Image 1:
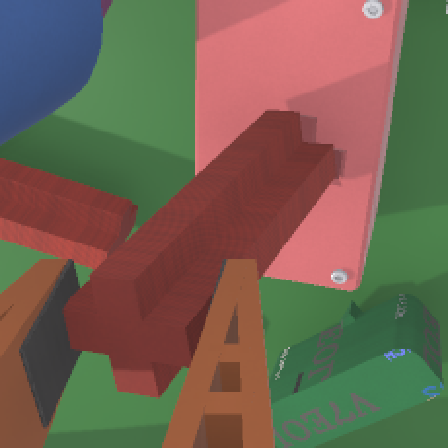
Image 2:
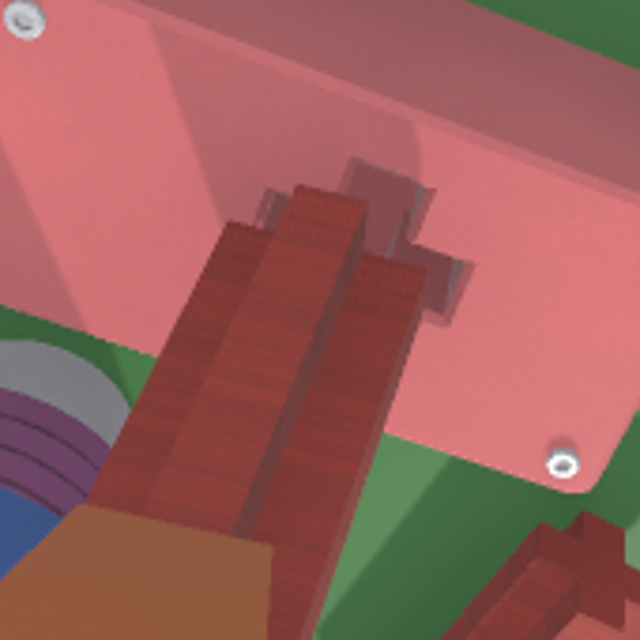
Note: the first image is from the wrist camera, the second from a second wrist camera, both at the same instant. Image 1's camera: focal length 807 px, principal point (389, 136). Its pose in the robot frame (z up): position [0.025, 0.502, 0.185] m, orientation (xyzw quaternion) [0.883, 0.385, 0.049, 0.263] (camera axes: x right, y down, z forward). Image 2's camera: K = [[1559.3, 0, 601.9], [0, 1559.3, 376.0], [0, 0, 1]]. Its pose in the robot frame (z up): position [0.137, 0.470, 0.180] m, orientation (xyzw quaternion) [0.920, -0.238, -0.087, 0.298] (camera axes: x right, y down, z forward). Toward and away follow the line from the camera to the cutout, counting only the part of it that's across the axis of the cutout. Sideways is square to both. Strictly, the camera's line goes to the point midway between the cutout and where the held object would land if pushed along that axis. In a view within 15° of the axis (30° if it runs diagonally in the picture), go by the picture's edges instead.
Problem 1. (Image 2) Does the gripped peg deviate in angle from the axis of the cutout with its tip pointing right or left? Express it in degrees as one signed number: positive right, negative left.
4

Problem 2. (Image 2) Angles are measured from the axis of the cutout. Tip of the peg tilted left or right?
Right

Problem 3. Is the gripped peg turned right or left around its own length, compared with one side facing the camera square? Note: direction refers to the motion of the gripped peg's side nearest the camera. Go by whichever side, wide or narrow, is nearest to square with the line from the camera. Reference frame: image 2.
left

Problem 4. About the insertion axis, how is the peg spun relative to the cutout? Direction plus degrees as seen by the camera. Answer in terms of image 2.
CCW 12°

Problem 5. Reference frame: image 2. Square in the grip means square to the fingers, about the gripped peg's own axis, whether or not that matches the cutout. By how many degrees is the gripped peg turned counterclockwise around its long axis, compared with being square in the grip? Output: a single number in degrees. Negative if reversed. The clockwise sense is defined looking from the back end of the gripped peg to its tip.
3

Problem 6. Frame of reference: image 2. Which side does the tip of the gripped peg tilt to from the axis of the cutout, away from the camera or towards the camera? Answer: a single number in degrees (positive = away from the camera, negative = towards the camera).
-10

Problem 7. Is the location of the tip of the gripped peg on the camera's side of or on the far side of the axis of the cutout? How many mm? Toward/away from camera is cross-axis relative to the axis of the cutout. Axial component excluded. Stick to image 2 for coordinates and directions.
camera's side, 0.1 mm

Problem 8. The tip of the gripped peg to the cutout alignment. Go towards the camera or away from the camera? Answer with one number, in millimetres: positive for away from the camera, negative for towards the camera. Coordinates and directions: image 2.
0.1
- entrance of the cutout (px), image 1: (291, 159)
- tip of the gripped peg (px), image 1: (288, 156)
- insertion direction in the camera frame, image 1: [0.11, -0.50, 0.86]
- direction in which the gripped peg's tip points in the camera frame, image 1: [0.28, -0.41, 0.87]
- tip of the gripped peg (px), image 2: (326, 269)
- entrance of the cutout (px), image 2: (359, 260)
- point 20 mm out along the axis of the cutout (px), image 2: (331, 364)
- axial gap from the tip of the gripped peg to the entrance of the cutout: 3.8 mm
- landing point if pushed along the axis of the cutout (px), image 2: (332, 251)
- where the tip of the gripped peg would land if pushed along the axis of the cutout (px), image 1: (292, 147)

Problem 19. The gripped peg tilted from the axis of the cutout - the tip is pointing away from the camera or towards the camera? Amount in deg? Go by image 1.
away, 1°

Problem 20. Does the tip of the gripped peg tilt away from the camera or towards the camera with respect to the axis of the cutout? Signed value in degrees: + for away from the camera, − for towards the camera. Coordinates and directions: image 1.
1
